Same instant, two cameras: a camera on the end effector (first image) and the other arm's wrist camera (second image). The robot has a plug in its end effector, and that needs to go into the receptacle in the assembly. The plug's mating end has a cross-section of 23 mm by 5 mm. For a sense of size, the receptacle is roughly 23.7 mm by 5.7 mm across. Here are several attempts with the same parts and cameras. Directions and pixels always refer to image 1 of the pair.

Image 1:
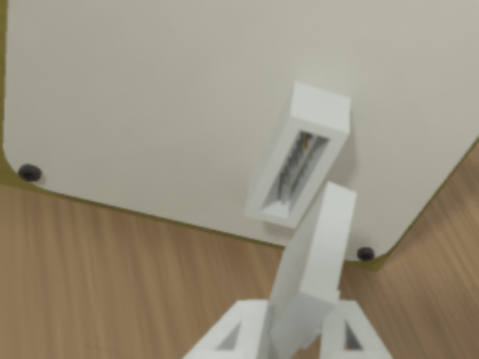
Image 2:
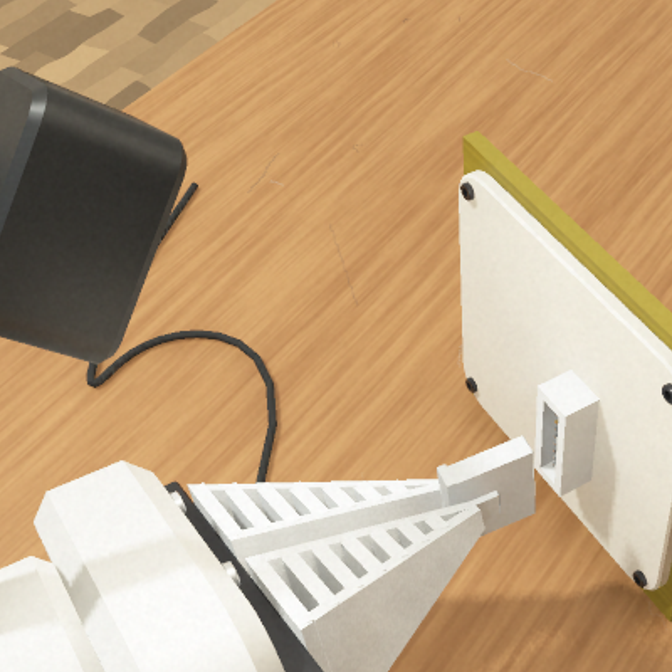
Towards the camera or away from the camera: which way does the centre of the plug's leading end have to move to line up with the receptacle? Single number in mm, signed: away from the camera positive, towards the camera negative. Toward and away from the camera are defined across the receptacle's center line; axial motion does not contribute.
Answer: -1

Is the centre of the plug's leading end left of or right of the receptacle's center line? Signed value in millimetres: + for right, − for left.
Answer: 5

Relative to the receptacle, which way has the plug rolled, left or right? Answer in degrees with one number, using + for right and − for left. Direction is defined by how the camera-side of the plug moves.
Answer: 1
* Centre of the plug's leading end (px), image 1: [318, 222]
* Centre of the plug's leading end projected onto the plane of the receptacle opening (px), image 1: [320, 184]
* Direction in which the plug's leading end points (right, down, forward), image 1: [0.14, -0.65, 0.74]

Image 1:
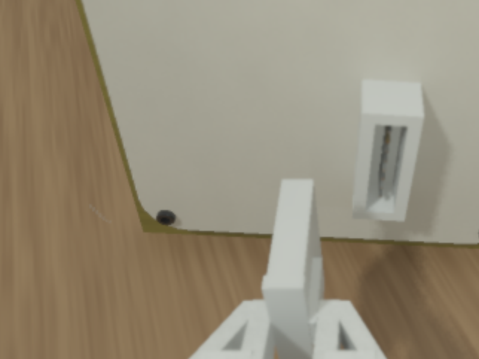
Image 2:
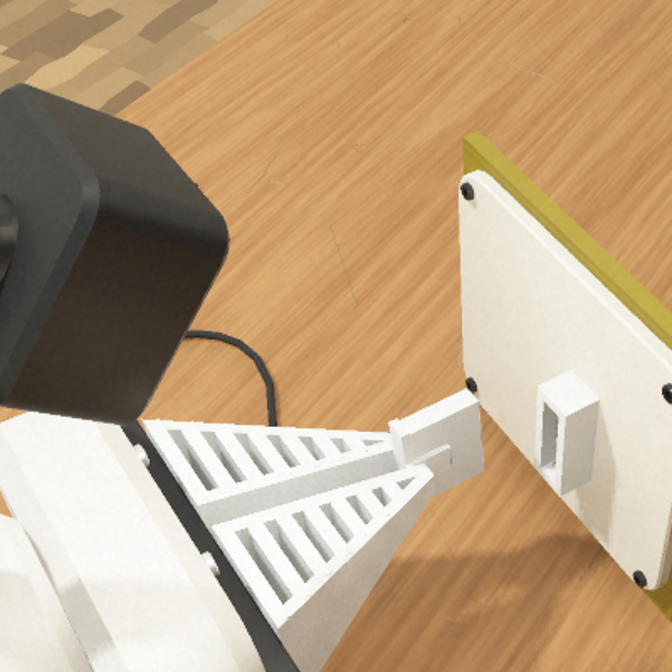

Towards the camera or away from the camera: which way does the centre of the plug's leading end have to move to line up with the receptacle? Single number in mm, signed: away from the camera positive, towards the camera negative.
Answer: -2

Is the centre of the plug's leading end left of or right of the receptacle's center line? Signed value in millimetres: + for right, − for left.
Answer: -14

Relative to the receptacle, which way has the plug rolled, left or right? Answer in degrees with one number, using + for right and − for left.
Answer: -5
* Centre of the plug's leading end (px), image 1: [304, 222]
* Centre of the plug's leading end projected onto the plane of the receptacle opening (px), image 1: [309, 177]
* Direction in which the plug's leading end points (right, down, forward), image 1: [0.00, -0.65, 0.76]

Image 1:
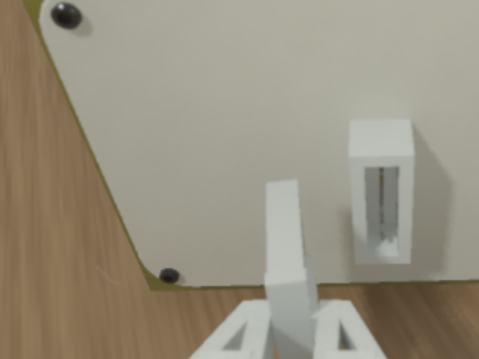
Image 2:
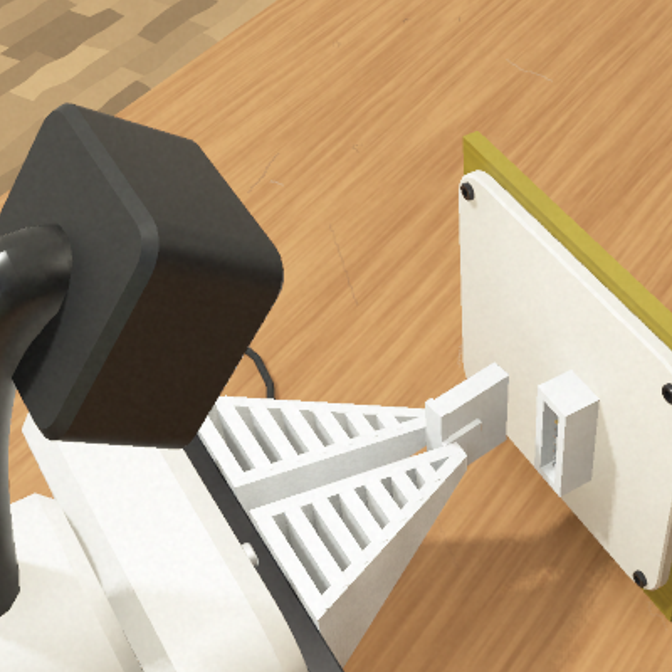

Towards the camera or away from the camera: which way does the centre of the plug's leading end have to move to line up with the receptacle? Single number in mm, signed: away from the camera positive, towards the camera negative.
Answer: -2

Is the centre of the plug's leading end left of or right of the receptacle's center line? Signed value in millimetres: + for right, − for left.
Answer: -16

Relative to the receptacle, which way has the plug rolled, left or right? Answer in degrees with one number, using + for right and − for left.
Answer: 1
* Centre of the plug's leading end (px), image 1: [288, 226]
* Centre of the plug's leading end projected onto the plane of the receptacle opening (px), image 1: [289, 217]
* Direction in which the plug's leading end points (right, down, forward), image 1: [-0.15, -0.61, 0.78]

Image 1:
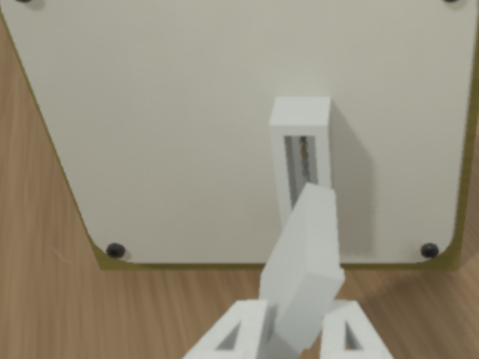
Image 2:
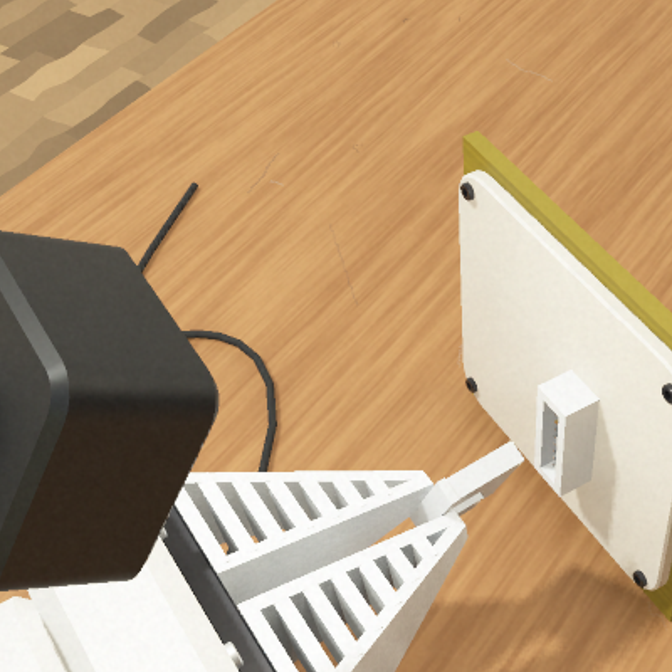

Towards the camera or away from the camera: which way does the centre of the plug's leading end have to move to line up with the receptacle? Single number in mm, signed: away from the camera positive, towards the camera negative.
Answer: 0

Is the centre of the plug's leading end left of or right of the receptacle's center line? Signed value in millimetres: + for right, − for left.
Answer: 0

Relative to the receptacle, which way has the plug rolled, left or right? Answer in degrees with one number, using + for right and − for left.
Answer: 25
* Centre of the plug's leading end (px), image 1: [296, 233]
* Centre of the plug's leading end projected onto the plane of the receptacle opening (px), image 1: [303, 184]
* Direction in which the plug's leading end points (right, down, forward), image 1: [-0.09, -0.52, 0.85]

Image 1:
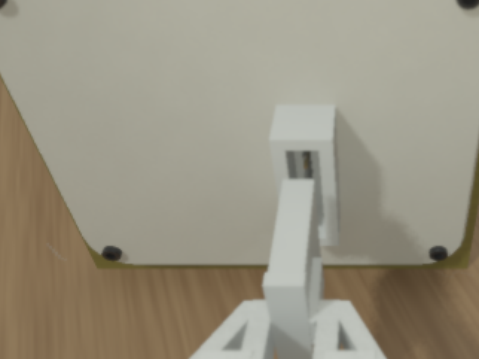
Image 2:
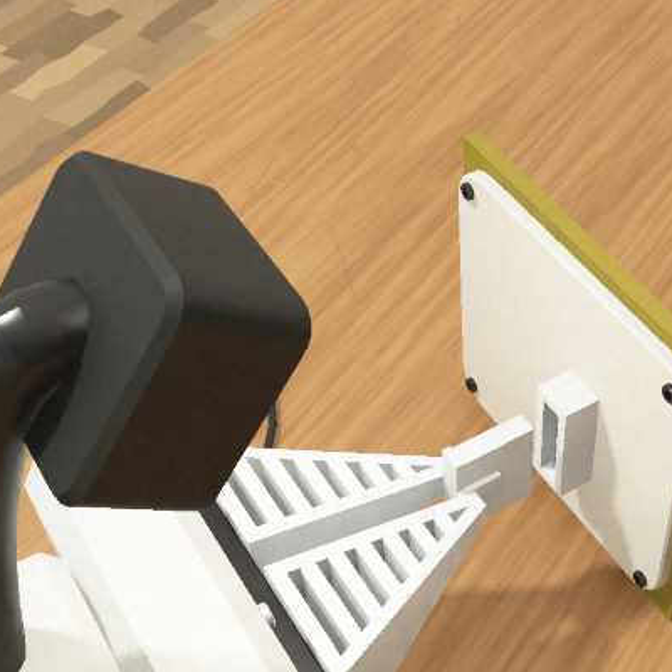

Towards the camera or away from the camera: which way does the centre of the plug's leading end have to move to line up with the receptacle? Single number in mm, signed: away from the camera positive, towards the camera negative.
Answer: 0

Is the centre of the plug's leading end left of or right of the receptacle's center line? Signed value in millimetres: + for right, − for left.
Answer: 0

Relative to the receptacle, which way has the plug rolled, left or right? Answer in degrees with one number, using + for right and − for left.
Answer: 0
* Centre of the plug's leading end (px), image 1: [303, 224]
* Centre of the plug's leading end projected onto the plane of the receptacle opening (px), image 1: [306, 197]
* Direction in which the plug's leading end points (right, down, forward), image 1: [0.00, -0.63, 0.77]
